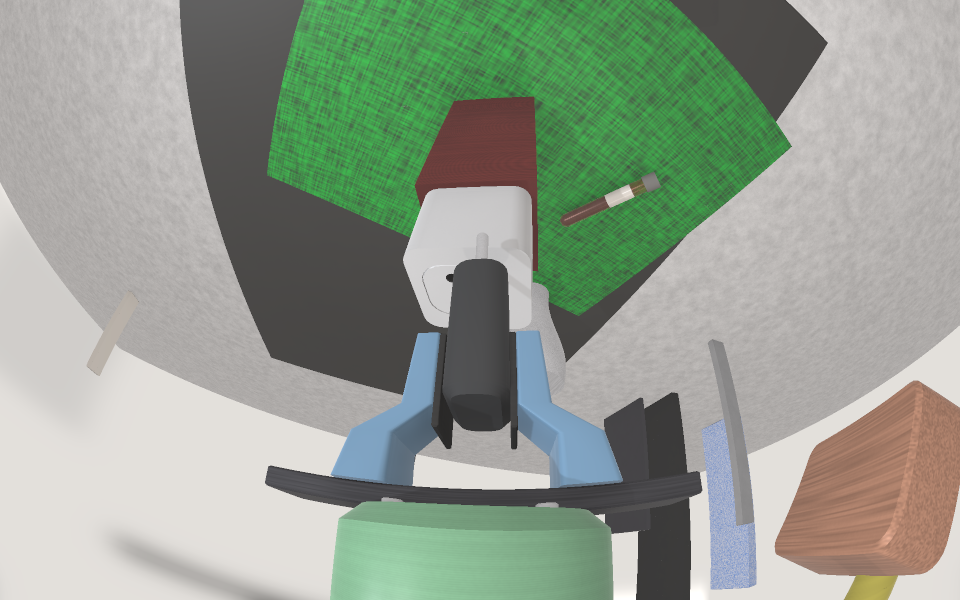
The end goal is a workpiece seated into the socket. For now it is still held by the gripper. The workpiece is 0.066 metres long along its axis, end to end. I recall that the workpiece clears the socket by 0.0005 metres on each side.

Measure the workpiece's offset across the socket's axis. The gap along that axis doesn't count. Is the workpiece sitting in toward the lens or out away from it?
in
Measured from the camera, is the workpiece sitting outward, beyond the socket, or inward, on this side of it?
Inward
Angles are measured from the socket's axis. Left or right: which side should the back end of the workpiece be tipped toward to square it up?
Left
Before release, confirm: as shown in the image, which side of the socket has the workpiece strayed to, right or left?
Right
